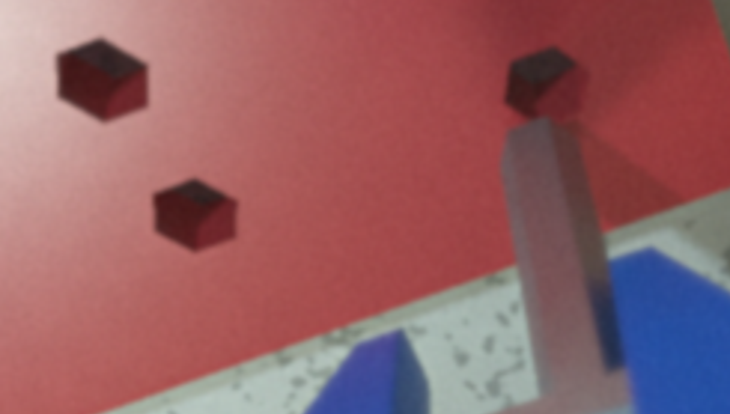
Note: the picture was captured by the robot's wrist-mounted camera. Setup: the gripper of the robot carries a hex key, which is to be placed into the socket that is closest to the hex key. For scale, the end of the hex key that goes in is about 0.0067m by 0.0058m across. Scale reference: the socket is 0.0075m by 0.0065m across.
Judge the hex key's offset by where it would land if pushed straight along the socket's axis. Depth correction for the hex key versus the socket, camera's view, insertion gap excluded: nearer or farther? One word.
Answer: nearer
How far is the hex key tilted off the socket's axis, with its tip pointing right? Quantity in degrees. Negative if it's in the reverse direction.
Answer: -1
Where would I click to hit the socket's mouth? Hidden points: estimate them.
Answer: (546, 87)
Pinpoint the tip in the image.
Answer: (538, 150)
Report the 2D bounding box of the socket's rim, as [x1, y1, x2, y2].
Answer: [503, 47, 589, 125]
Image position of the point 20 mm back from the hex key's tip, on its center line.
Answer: (570, 301)
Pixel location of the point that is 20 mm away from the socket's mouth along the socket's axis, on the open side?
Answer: (572, 230)
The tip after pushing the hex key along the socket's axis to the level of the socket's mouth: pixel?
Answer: (535, 129)
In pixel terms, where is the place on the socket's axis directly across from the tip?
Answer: (550, 107)
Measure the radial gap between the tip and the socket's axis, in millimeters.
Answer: 4.0
